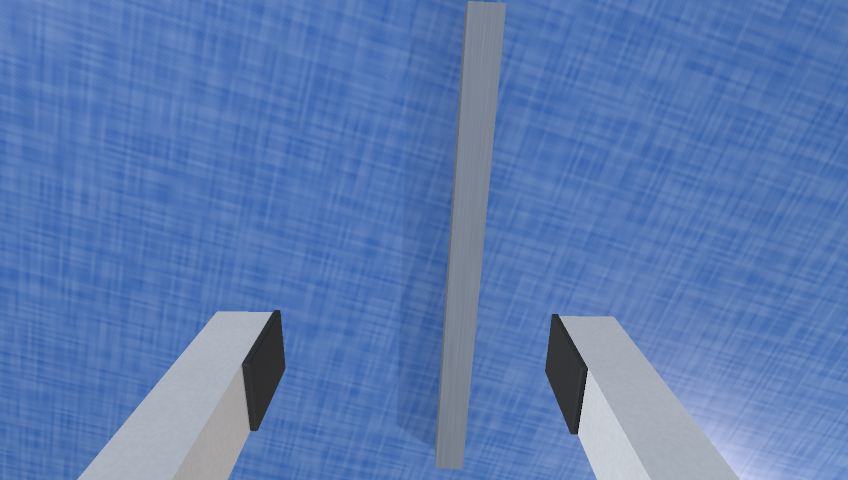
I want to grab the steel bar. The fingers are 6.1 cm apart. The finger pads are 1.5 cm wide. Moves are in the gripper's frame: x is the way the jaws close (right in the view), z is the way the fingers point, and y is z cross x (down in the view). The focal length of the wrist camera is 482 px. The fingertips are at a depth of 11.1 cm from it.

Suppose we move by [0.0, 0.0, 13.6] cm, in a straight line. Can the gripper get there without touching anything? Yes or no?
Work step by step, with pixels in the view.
Path of the gripper's tip: [416, 341] to [418, 194]
Height above the table: 16.3 cm to 2.6 cm
Nothing is in the way.
Answer: Yes

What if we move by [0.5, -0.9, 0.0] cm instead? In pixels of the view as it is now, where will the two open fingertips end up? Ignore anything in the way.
[304, 304] and [576, 308]
